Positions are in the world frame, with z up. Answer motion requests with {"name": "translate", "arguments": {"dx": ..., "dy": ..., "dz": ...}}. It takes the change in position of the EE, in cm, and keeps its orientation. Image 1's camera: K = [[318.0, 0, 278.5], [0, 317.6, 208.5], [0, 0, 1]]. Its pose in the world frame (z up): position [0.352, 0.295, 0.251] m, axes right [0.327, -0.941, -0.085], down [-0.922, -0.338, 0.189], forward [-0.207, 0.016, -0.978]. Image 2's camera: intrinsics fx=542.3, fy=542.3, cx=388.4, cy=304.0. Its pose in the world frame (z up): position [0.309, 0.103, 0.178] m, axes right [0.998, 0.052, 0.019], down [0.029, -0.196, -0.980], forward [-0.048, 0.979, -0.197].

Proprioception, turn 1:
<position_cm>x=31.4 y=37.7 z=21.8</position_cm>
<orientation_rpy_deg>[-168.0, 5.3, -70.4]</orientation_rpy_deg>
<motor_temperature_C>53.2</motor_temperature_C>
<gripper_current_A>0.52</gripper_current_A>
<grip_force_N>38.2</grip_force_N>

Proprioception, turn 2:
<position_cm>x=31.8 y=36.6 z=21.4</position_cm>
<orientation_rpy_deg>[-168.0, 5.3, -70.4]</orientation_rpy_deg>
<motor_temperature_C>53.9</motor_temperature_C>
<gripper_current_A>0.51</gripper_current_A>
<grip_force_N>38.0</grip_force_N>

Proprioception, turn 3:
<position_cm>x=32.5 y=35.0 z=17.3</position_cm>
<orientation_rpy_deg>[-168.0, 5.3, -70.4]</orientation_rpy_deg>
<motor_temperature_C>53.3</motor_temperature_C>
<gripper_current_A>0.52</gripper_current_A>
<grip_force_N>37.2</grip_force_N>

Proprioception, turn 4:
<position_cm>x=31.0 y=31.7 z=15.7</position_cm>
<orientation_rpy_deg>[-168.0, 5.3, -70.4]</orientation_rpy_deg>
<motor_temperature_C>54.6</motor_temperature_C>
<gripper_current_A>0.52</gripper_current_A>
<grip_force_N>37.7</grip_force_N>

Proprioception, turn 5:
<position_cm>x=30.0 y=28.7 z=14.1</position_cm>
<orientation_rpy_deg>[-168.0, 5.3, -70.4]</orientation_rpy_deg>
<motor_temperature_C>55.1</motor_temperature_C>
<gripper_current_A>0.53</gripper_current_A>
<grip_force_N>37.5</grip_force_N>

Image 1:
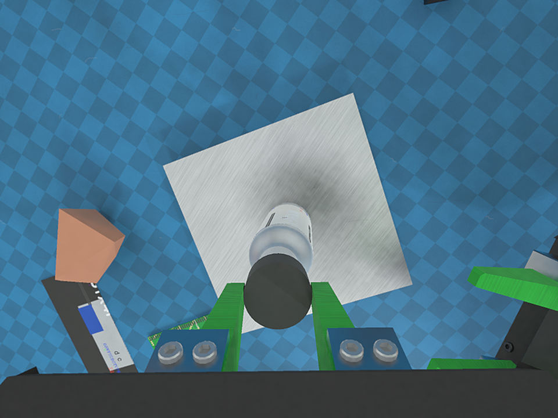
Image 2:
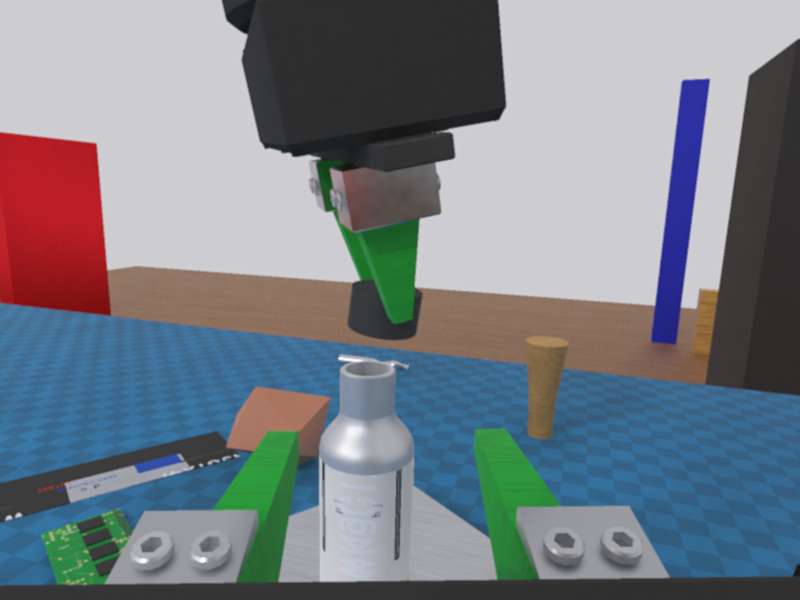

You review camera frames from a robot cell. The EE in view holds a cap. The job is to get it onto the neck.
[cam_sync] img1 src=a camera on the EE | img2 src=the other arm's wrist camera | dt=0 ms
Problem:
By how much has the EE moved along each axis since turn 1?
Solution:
x=-1.4 y=-9.0 z=-7.7

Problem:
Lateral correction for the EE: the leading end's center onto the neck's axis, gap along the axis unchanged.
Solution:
{"name": "translate", "arguments": {"dx": -0.5, "dy": 0.1, "dz": 0.0}}
